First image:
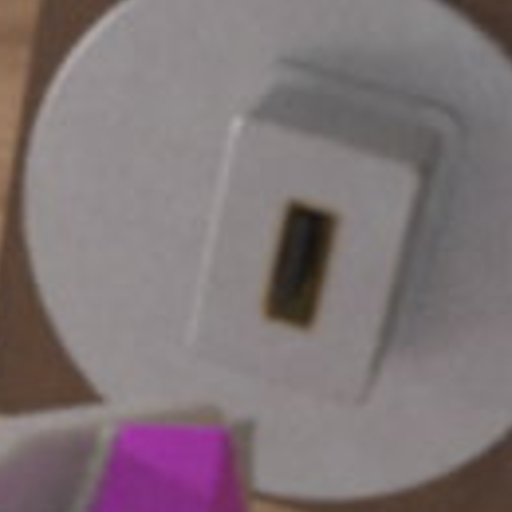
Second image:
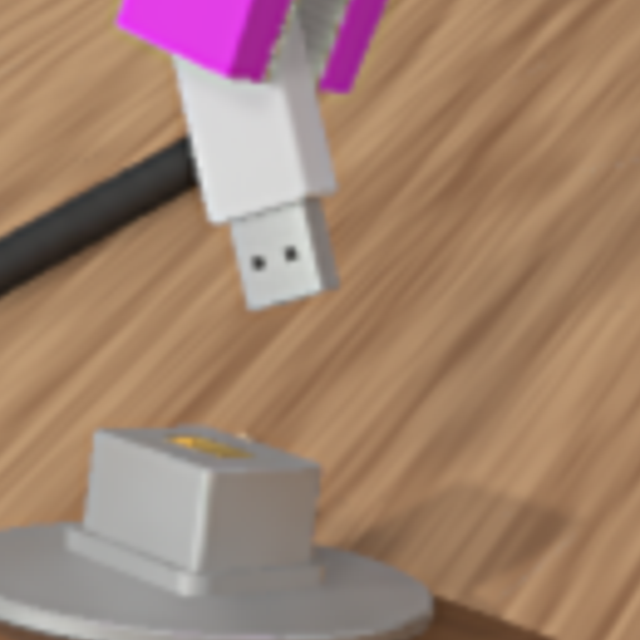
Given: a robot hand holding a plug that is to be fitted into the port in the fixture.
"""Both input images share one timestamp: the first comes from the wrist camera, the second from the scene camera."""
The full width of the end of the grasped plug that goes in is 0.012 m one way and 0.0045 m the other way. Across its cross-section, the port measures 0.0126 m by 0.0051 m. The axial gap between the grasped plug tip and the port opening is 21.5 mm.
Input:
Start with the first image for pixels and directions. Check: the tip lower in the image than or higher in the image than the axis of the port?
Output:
Lower
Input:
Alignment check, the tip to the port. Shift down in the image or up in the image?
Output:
Up
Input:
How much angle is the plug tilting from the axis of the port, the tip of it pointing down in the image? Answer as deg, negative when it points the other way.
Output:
21.4
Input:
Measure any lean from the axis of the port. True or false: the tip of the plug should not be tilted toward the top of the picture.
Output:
False
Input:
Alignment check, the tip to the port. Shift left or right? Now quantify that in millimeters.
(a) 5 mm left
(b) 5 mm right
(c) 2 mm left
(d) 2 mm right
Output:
d
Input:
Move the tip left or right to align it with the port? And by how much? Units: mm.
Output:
Right, 2 mm
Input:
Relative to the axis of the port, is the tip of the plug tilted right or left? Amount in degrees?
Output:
Right, 3.6°
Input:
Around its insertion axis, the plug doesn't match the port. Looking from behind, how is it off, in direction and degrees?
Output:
Counter-clockwise by 15.4°
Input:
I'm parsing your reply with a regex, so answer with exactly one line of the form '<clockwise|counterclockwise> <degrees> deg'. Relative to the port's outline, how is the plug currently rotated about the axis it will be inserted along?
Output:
counterclockwise 15.4 deg
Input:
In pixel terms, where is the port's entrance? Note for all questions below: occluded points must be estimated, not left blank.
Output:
[299, 266]
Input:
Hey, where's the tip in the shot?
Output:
[230, 483]
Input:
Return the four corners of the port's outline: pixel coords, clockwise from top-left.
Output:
[288, 199], [338, 214], [311, 330], [262, 315]
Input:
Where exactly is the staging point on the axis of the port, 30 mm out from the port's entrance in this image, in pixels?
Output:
[214, 397]
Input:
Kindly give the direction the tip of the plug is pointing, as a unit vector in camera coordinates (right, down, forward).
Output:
[0.10, 0.12, 0.99]
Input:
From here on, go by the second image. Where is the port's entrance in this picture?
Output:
[208, 446]
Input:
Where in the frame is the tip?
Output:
[295, 300]
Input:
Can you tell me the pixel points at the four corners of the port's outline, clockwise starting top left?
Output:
[164, 437], [196, 436], [252, 455], [221, 457]
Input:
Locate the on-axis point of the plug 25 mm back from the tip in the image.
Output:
[252, 111]
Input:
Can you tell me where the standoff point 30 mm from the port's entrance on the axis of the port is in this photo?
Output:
[236, 220]
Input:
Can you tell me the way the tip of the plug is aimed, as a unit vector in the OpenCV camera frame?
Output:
[0.23, 0.97, -0.09]
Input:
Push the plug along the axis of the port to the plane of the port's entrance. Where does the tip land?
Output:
[274, 466]
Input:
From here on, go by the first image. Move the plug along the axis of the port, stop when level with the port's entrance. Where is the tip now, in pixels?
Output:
[287, 382]
